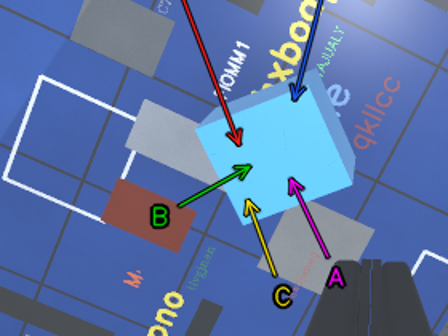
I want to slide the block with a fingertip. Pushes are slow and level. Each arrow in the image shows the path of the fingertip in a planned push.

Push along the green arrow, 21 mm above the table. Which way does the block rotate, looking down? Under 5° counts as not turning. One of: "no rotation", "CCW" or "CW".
no rotation
